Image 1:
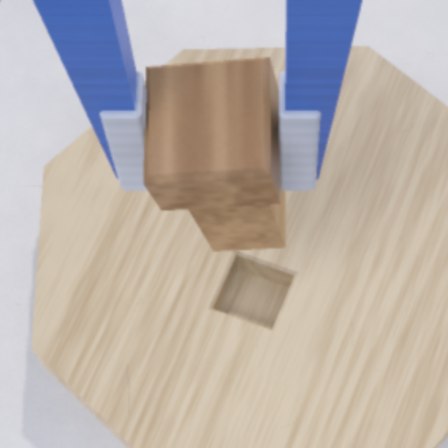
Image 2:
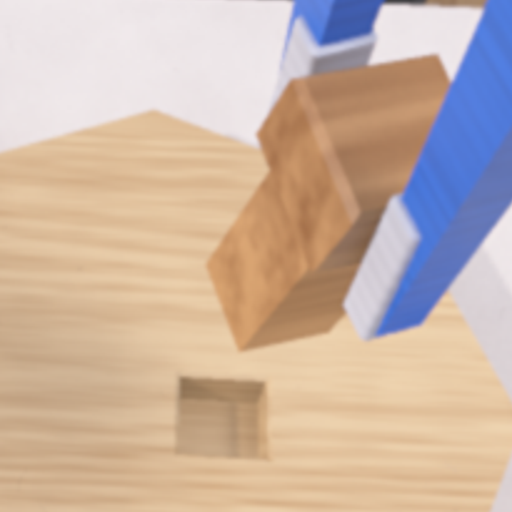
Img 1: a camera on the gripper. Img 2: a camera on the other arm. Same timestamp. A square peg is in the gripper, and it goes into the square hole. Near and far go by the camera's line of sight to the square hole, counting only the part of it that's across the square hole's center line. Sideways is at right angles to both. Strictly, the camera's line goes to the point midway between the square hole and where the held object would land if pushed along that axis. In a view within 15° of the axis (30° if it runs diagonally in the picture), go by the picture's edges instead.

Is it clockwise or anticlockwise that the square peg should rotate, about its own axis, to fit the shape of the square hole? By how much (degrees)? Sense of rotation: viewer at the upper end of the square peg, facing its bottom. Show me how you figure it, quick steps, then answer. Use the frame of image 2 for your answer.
Across its bottom, its midline runs from [249, 259] to [281, 341]
Matched to the square hole, that would run from [265, 259] to [265, 341]
So it's rolled about 21° anticlockwise
=> clockwise, 21°
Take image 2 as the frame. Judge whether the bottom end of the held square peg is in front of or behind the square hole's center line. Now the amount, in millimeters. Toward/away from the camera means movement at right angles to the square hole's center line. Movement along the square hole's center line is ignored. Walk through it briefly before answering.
Image 2: bottom at [265, 300], square hole at [224, 415]
Image 1: bottom at [249, 216], square hole at [253, 290]
Let g be the gap along the axis, d the offset away from image 2's camera, and s the offset to the right in image 2
s ≈ 0.0 mm
In image 2 it looks 17.9 mm out along the axis: 0.49 g + 0.87 d = 17.9
In image 1 it looks 14.9 mm out along the axis: 0.41 g - 0.61 d - 0.68 s = 14.9
Solving: g = 36.4 mm, d = 0.1 mm
=> behind, 0.1 mm
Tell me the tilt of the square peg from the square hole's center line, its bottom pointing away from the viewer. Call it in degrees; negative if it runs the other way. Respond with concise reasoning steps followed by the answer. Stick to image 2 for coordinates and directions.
If it were straight, the square peg would be seen about 34° from end-on
It's seen about 34° from end-on
Its upper end leans 34 - 34 = 0°
=> 0
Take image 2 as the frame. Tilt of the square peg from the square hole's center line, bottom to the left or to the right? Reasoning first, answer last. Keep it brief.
Bottom at [265, 300]
30 mm back along its center line: [351, 193]
If it were straight, that would be at [310, 174]
The difference has a component of 44.6 px to the right
At about 7.97 px/mm, that's 44.6 / 7.97 = 5.6 mm
Its upper end leans asin(5.6 / 30) = 11° that way, so its bottom points to the left
=> left
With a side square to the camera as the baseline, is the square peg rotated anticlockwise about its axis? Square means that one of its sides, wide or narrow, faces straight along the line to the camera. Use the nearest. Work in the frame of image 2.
no
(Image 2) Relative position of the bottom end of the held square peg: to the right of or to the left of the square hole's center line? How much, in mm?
0.0 mm
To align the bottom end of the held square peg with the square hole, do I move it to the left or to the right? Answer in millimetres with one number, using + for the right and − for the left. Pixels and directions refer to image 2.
0.0
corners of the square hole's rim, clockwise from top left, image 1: [236, 253], [294, 274], [271, 328], [212, 307]
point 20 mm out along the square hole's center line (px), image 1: [251, 252]
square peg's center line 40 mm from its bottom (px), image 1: [210, 128]
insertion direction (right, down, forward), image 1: [0.00, 0.36, 0.93]
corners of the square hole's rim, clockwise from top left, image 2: [180, 374], [267, 379], [269, 457], [179, 451]
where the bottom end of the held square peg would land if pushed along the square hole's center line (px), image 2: [224, 415]
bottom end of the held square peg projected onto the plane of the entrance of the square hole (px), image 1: [253, 290]
